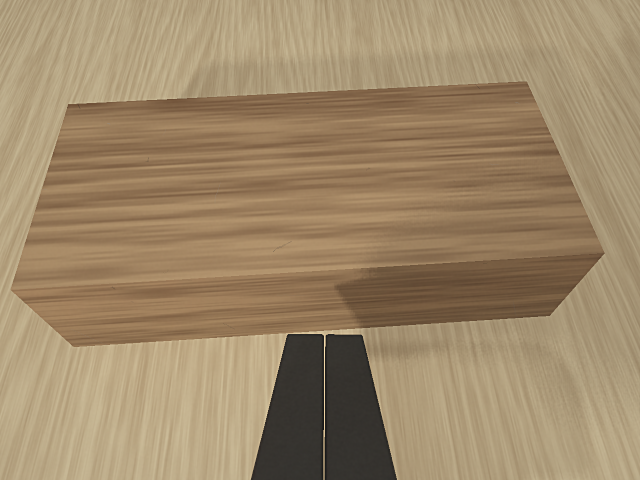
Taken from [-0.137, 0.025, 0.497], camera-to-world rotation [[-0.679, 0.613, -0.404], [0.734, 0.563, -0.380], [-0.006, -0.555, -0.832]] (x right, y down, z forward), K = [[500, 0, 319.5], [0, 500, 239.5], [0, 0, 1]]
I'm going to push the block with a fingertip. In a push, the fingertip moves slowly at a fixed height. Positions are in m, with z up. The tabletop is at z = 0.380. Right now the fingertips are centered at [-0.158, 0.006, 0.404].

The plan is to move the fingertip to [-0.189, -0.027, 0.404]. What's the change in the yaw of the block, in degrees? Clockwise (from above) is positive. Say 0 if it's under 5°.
0
